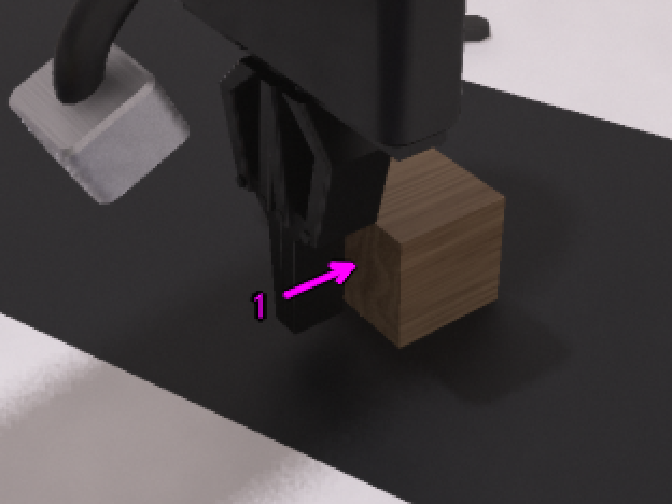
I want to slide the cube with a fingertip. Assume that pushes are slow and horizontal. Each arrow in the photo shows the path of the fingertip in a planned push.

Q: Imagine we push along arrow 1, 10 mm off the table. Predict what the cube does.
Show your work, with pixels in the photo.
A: The push goes from [287, 294] to [351, 265].
In the photo, it goes mostly right.
The center of mass is at [411, 241]. Projected to the push's height, it's at [410, 271].
The push's line passes above the center of mass.
Pushing right, above the center of mass, turns it clockwise.
Answer: It slides, and turns clockwise by about 5° (seen from above).
